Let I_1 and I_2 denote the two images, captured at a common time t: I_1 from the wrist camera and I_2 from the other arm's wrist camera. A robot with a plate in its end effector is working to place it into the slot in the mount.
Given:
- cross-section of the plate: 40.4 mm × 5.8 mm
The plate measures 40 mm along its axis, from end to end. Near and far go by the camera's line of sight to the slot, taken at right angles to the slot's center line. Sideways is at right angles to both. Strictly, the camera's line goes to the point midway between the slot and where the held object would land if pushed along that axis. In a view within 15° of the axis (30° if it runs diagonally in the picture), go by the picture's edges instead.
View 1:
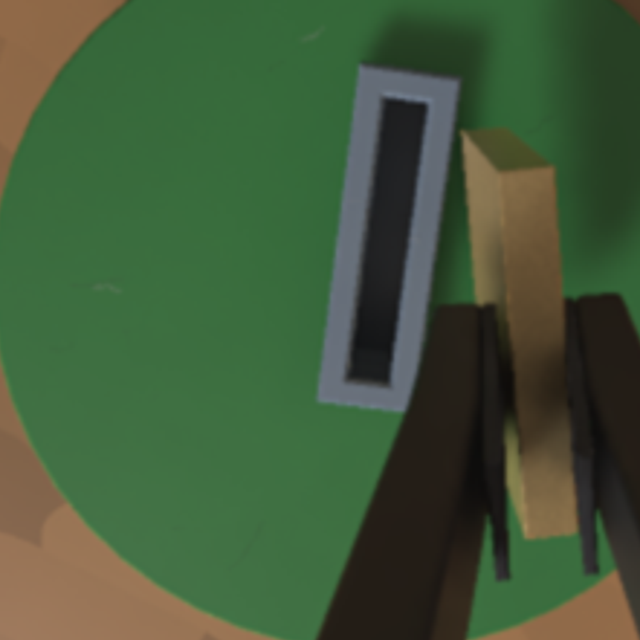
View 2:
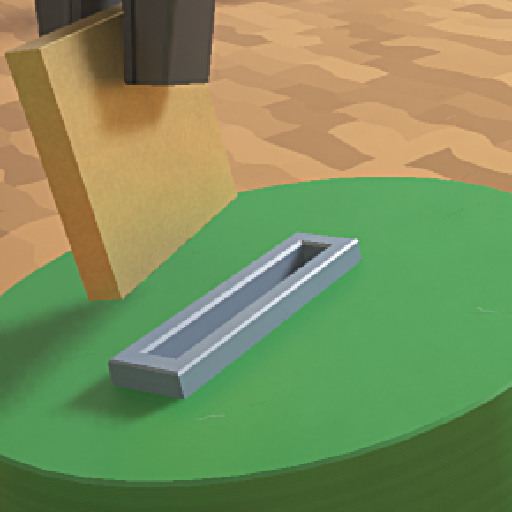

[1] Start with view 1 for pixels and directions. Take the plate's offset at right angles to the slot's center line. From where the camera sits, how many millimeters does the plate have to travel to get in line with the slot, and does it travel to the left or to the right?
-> 14.8 mm, to the left
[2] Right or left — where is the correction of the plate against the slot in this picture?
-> Left
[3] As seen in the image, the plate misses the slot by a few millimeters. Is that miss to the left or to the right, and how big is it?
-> To the right, 14.8 mm
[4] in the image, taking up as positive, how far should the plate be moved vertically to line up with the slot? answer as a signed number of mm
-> +3.2 mm
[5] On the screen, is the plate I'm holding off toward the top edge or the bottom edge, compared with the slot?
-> bottom
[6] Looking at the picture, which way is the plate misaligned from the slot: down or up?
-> Down
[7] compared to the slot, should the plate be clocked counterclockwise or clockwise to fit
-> clockwise
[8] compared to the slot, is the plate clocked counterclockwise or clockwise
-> counterclockwise
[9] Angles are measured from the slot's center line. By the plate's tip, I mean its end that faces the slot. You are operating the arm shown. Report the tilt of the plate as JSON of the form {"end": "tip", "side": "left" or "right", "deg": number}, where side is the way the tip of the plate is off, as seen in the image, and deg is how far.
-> {"end": "tip", "side": "left", "deg": 3.9}
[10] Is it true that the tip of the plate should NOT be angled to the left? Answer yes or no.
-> yes
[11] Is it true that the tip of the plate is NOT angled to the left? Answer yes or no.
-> no
